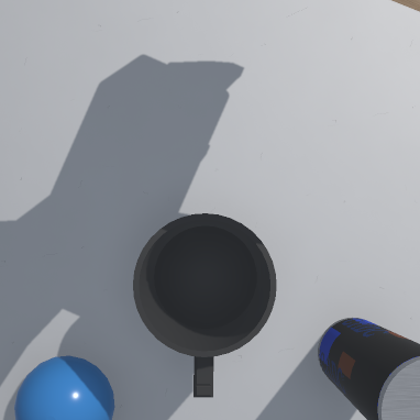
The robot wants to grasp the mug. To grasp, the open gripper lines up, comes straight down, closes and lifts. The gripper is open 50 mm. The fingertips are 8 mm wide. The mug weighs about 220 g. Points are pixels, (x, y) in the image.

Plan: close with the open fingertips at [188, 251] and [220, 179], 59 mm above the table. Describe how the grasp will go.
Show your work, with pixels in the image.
Way in: clear.
The fingers overlap it by 24 mm from their tips.
Width at the pads: 8 mm
Once gripped, the pads press on it head-on.
Weight: about 220 g
Center of mass: [205, 288], 46 mm horizontally from the middle of where it's gripped
The pads can hold that.
Answer: It's held firmly, and lifts cleanly.
